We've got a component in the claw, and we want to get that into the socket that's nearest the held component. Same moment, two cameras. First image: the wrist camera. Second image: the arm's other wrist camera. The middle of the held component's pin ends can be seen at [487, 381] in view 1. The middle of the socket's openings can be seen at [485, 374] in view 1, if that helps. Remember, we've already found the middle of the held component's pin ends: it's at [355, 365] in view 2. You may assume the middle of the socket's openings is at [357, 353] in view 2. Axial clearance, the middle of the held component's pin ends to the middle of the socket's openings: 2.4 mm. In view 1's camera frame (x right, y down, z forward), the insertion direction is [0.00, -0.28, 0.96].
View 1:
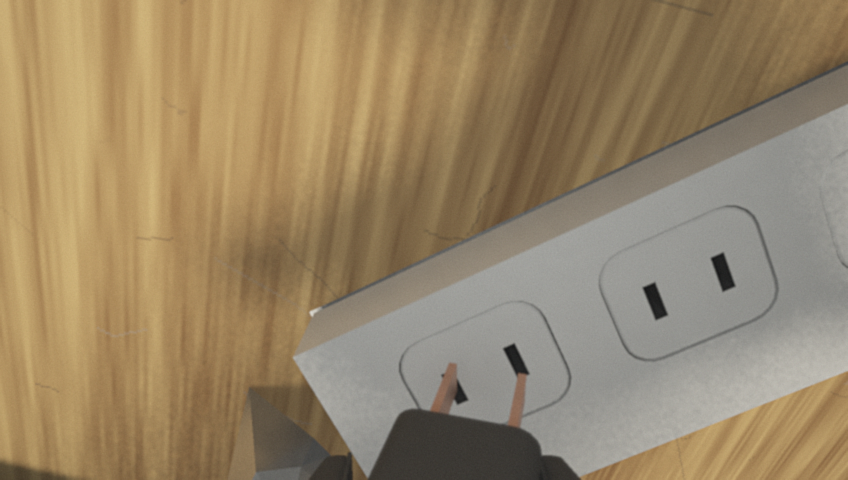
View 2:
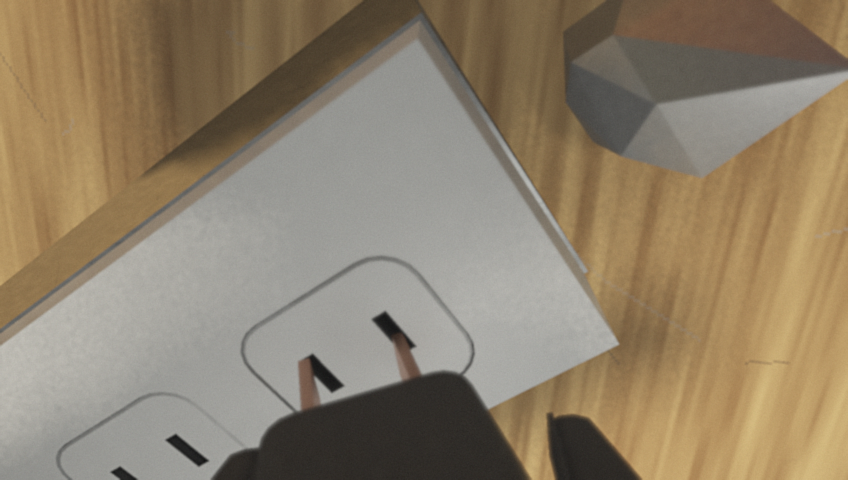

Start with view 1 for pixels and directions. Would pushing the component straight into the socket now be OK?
Not yet. Swing the component's back end 17° right and 4° towards the camera, pivoting on its tip. Twist it 26° counterclockwise, as seen from its back end. Then slide it straight in.
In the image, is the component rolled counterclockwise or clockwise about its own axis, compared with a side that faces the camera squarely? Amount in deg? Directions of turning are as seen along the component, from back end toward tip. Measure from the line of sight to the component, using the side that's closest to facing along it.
11° counterclockwise
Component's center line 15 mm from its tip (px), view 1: [470, 439]
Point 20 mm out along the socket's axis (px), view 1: [499, 442]
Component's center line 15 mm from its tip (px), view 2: [372, 432]
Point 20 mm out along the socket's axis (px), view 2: [335, 473]
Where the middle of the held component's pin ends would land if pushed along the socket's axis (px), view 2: [357, 353]
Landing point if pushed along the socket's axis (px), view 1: [485, 374]
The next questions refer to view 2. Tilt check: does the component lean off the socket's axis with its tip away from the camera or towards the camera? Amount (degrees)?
13° away
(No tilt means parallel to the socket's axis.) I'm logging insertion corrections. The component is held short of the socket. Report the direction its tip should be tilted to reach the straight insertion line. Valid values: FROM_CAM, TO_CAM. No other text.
TO_CAM
